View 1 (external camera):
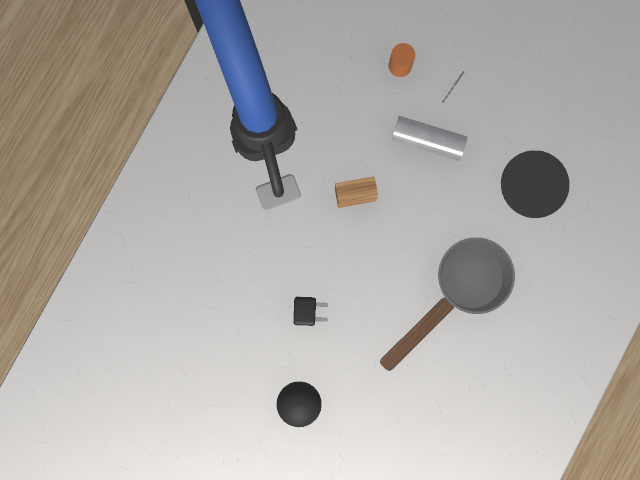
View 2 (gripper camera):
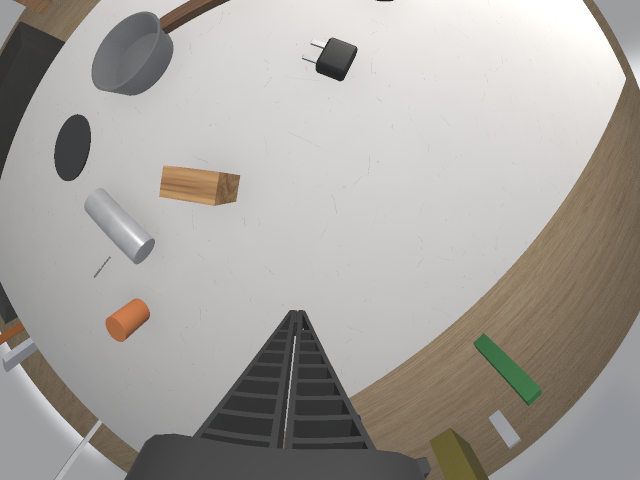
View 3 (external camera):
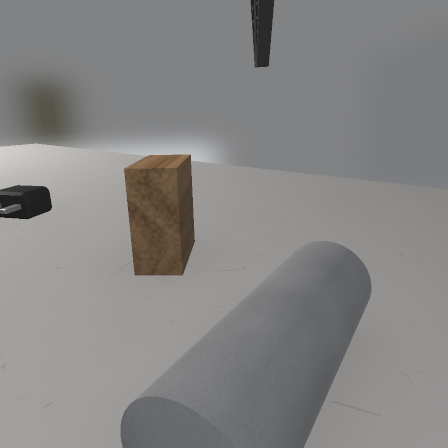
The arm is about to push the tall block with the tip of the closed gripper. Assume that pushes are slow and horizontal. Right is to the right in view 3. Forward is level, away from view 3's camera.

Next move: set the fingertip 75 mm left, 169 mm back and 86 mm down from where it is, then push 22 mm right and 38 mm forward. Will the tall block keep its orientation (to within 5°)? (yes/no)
no
